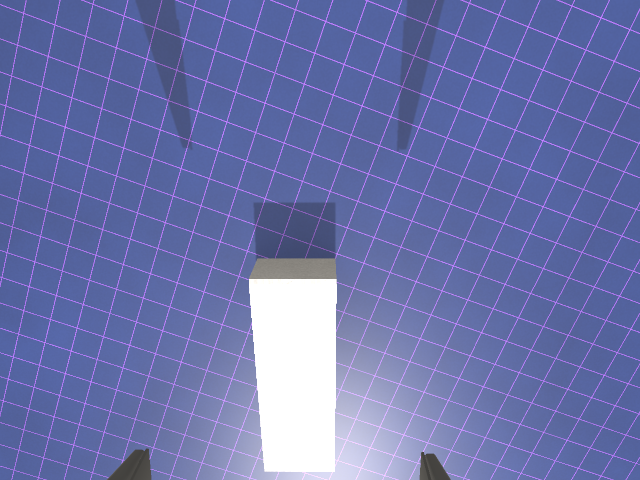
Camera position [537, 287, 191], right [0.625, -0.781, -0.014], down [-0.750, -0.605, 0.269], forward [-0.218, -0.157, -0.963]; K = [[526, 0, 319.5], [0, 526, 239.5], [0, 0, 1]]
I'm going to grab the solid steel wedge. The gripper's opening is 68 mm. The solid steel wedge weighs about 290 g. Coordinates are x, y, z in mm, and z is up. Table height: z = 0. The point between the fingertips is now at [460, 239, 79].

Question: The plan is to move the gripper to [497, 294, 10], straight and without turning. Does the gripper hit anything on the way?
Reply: No

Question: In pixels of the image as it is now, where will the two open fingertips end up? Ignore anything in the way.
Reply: [141, 173] and [338, 174]

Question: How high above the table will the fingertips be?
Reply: 10 mm

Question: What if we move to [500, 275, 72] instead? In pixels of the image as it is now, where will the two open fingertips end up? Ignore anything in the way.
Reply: [128, 252] and [415, 255]

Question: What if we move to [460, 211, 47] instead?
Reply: [256, 443] and [469, 446]

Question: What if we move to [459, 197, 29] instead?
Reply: [292, 433] and [483, 435]

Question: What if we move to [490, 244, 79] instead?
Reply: [201, 366] and [488, 370]
